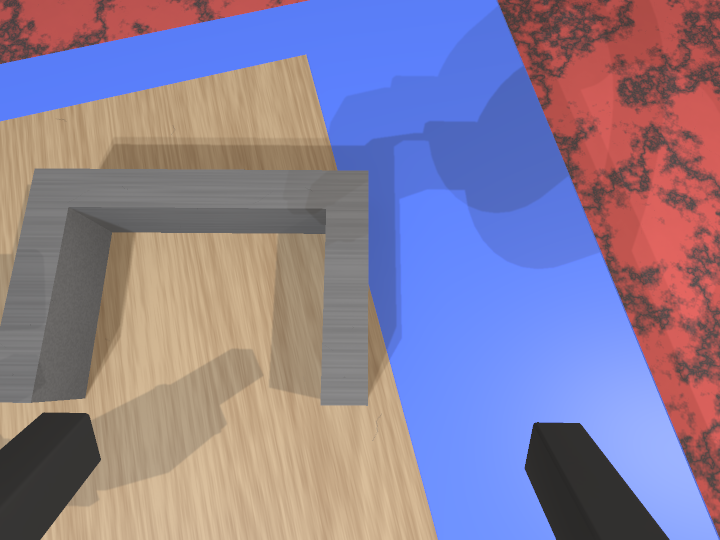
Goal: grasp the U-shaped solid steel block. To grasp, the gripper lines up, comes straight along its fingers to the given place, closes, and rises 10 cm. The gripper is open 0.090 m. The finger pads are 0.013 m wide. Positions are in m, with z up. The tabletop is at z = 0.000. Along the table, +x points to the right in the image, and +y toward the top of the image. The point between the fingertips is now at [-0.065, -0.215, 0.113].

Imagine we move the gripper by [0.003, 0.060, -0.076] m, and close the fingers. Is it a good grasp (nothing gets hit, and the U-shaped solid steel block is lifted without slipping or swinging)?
No

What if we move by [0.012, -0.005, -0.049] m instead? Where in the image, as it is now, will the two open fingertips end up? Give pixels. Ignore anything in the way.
[223, 431] and [507, 437]

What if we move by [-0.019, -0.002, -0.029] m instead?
[89, 430] and [418, 436]

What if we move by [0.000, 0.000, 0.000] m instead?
[93, 438] and [526, 446]
